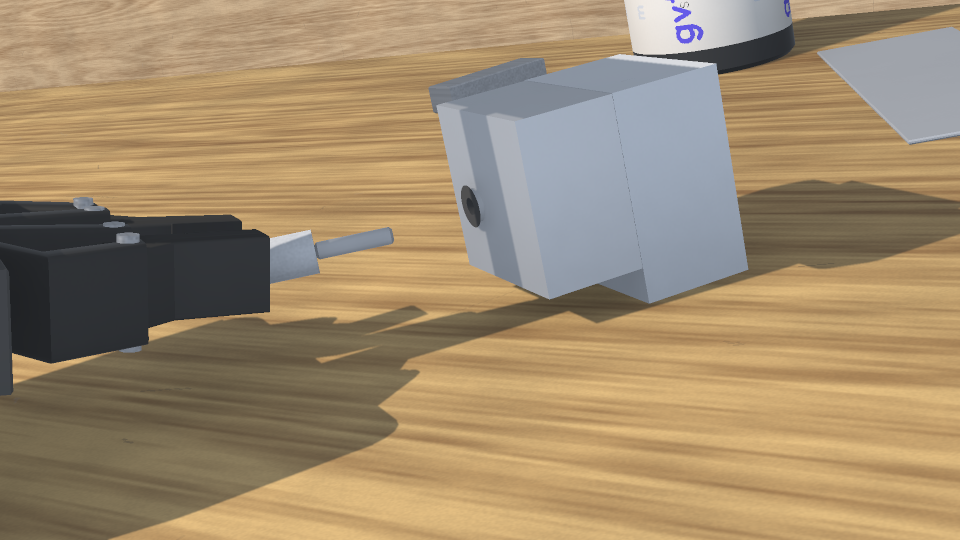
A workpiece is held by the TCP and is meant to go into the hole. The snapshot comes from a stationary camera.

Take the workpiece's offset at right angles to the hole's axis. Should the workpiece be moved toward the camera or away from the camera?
away from the camera

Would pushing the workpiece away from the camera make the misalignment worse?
No

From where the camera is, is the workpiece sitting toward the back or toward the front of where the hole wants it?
front

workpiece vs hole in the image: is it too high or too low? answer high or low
low

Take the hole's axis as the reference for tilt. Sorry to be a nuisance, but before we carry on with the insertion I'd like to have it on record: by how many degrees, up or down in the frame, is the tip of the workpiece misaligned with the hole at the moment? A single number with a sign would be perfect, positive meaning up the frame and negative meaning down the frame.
-5°

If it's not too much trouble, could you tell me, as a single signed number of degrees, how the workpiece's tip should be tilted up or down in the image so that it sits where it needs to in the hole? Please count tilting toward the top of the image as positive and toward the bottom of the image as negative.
+5°

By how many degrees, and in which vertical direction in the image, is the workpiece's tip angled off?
5° down

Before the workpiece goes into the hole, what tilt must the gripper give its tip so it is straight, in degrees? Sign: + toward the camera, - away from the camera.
-15°

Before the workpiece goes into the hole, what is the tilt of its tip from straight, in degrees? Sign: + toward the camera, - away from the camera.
+15°

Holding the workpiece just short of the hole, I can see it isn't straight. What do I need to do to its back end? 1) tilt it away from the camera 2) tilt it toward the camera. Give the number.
2
